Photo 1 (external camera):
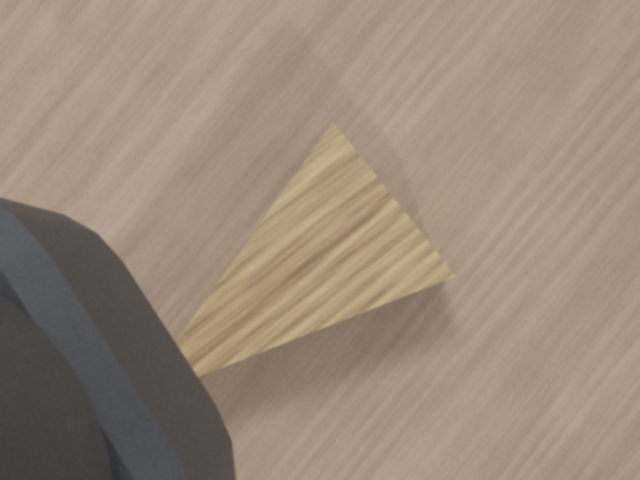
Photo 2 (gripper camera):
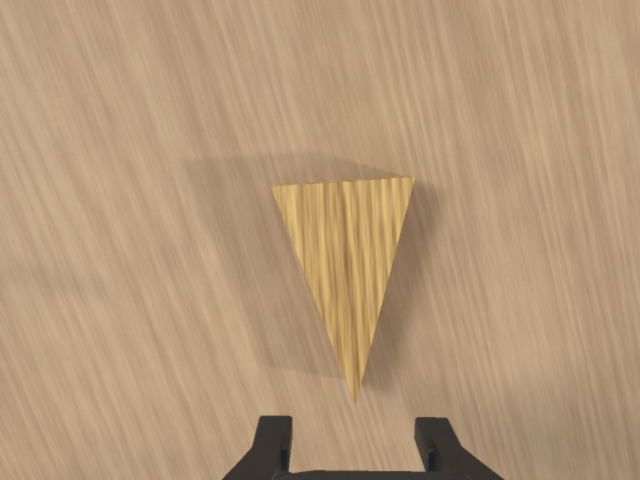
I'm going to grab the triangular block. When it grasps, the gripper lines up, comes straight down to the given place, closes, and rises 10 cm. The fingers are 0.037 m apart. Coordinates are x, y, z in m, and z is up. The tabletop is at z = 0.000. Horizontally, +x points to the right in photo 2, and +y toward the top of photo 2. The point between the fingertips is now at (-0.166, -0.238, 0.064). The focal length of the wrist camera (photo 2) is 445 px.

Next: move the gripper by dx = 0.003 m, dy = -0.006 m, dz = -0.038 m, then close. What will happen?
A finger catches its edge, and pushes it aside.

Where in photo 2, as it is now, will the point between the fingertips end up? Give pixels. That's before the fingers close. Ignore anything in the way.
(354, 384)

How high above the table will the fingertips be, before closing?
0.026 m

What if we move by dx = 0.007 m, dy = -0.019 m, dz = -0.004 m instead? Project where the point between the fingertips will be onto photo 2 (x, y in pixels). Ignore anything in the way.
(375, 476)

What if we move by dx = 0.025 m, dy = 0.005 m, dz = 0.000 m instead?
(436, 413)

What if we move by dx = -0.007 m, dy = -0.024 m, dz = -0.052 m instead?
(327, 409)
